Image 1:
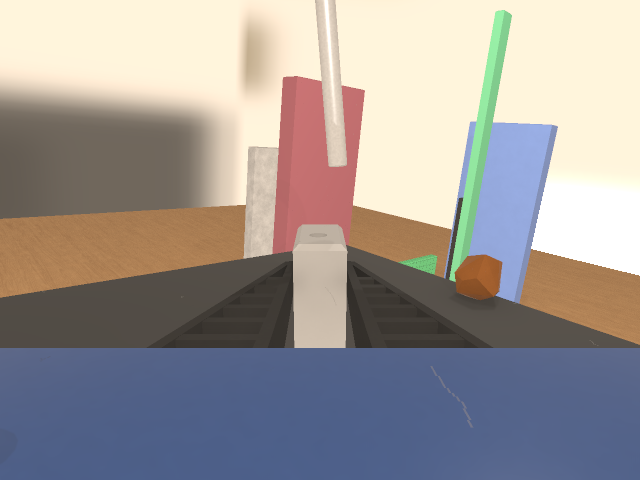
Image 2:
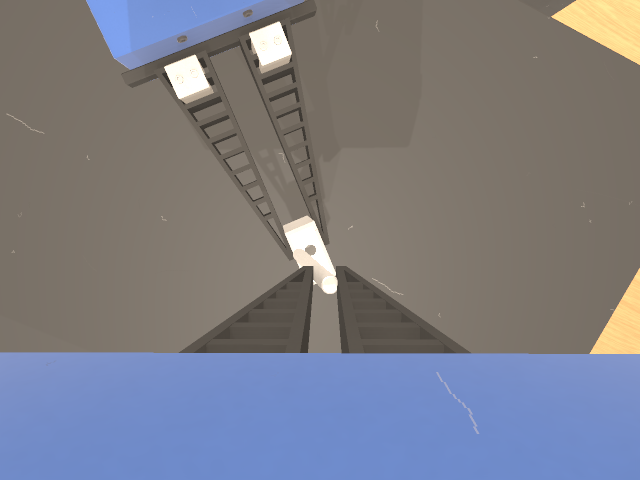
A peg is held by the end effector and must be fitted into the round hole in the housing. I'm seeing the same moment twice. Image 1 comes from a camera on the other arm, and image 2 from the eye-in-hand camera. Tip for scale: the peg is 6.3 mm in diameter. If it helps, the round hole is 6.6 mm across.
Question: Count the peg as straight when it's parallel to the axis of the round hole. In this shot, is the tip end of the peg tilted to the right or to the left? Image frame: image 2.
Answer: It's tilted to the left.
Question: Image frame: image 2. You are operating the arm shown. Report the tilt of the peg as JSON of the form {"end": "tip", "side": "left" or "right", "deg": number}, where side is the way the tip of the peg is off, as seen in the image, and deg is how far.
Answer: {"end": "tip", "side": "left", "deg": 5}
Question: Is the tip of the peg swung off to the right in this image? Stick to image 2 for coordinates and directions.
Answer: No.
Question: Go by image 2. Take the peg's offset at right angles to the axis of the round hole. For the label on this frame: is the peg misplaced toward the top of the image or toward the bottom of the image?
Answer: Top
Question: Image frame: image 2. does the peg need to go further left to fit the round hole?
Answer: no
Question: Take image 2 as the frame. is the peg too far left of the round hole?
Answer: yes
